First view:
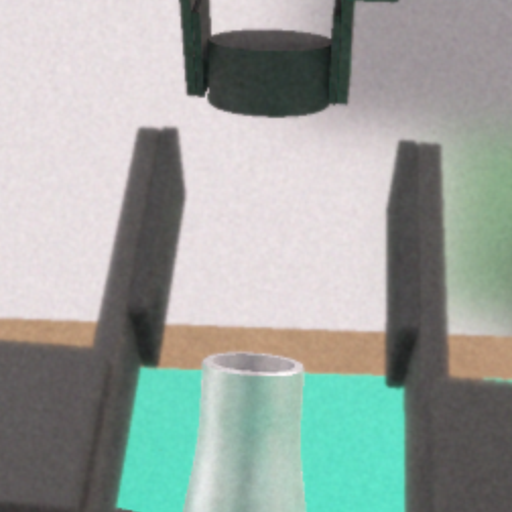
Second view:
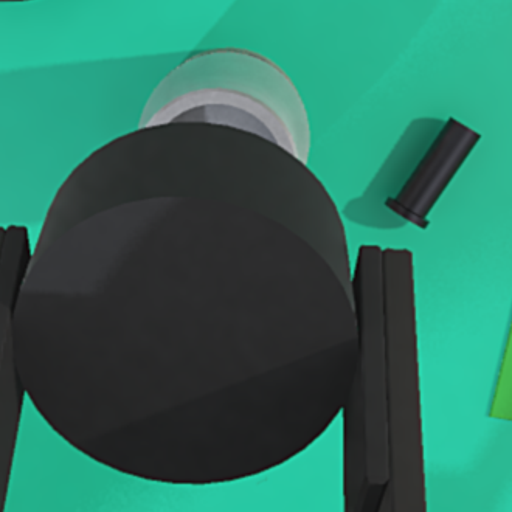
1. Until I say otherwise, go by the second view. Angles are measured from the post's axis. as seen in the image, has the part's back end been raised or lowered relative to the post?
it's been lowered.
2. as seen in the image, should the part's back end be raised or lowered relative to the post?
it should be raised.
